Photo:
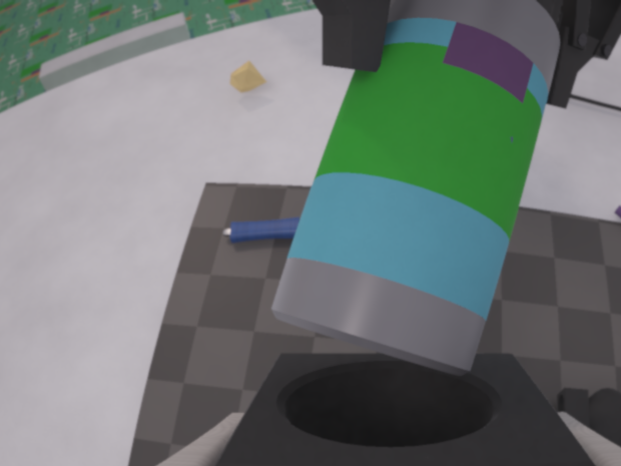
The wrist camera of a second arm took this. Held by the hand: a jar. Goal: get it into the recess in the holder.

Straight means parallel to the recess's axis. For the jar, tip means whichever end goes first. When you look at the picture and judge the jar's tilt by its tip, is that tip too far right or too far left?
The tip is too far left.
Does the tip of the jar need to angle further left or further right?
Further right
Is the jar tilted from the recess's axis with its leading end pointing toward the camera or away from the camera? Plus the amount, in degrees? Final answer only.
Toward, 16°
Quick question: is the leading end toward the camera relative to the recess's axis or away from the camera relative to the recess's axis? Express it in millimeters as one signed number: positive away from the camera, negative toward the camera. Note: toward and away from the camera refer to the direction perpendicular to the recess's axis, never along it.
4
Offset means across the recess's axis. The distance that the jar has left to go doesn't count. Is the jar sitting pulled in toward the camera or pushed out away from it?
Pushed out away from the camera, 4 mm.
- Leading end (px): [368, 346]
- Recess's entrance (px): [389, 395]
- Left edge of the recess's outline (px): [285, 395]
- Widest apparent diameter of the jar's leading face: 192 px
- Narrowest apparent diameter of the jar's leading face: 4 px
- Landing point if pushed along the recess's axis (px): [369, 390]
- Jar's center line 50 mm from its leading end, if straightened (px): [367, 159]
